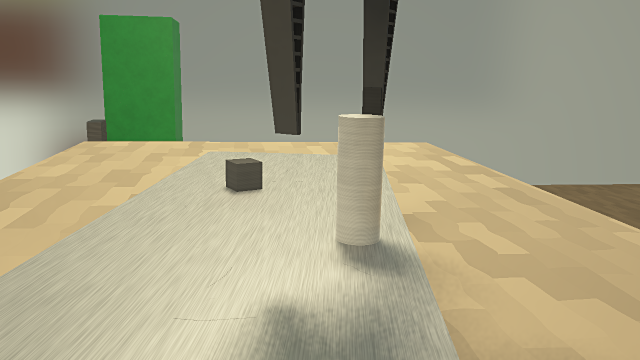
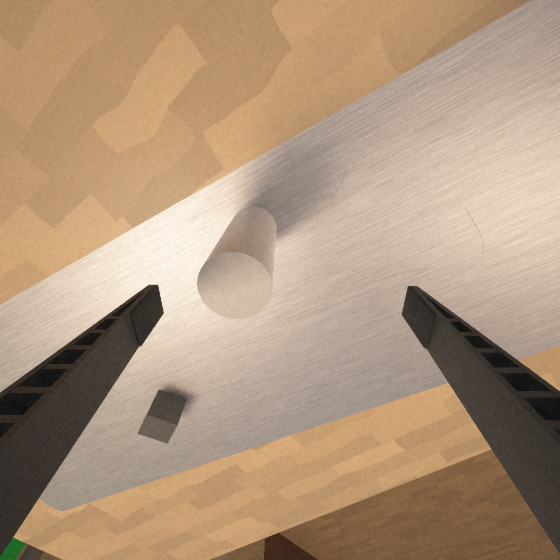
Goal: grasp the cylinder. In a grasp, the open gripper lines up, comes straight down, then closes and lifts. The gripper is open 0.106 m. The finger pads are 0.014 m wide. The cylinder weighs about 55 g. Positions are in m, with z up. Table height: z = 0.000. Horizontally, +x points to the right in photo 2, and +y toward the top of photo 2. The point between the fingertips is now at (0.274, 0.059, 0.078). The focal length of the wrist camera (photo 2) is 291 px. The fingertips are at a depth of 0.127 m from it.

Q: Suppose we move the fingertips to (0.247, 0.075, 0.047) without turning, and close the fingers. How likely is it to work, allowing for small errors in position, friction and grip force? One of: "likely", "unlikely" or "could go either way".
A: likely

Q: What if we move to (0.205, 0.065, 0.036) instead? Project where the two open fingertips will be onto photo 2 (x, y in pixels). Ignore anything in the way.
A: (65, 252) and (254, 253)

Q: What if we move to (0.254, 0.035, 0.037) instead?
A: (160, 300) and (336, 301)

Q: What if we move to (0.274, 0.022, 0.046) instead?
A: (193, 325) and (372, 326)

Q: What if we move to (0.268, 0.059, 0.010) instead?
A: (192, 247) and (355, 247)

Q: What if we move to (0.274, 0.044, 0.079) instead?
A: (166, 327) and (399, 329)

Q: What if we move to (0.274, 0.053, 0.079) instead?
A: (162, 310) and (402, 312)

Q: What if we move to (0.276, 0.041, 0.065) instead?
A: (181, 316) and (391, 318)
